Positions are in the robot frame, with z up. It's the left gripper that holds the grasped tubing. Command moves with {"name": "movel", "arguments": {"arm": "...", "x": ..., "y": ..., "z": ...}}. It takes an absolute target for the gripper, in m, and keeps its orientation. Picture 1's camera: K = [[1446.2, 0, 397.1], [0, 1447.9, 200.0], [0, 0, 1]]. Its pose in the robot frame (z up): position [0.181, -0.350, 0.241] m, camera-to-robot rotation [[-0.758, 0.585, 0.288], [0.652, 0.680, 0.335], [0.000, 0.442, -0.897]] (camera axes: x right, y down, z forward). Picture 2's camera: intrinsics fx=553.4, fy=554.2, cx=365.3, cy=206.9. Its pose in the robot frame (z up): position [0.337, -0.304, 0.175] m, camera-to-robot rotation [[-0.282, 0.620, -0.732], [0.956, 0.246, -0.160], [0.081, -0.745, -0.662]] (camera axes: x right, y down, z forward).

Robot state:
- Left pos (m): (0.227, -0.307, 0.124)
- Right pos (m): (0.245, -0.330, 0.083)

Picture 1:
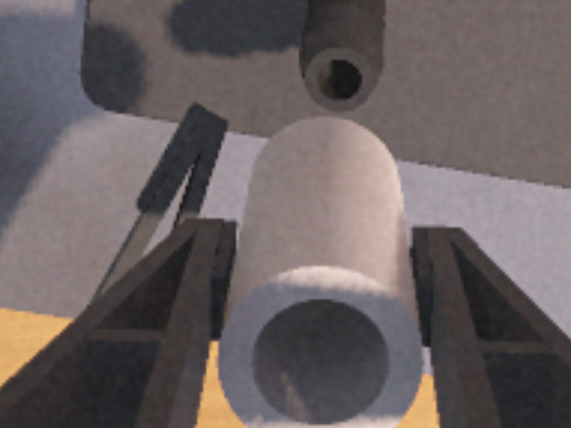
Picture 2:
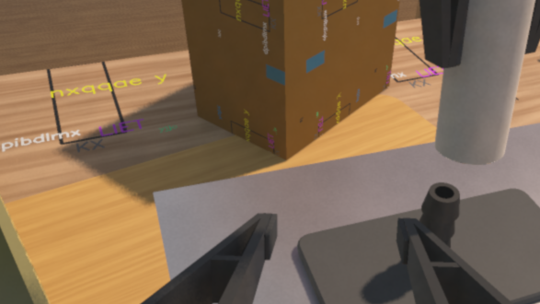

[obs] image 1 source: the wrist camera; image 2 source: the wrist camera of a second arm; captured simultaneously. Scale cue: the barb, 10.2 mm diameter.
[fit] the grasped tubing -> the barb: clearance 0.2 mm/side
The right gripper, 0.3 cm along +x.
{"name": "movel", "arguments": {"arm": "right", "x": 0.248, "y": -0.330, "z": 0.083}}

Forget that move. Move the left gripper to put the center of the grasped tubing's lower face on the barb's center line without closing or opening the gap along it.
{"name": "movel", "arguments": {"arm": "left", "x": 0.223, "y": -0.310, "z": 0.124}}
